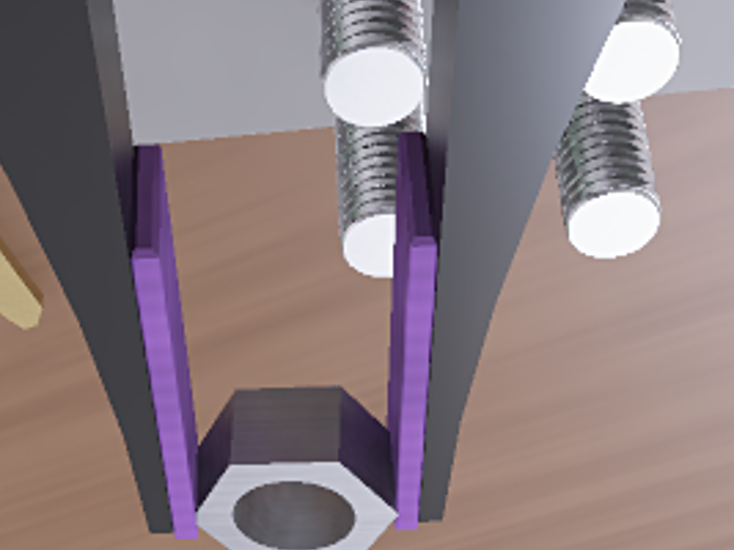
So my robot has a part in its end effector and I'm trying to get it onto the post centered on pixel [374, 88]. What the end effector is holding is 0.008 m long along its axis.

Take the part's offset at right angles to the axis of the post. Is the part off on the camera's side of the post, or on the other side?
the other side
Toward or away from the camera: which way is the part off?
Away from the camera
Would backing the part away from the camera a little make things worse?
Yes
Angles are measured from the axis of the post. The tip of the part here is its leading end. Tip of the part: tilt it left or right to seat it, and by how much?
Left by 3.2°
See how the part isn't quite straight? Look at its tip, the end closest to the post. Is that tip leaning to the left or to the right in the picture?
Right
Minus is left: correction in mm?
8 mm
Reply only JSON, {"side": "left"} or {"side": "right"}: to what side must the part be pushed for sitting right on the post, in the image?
{"side": "right"}
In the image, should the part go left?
No
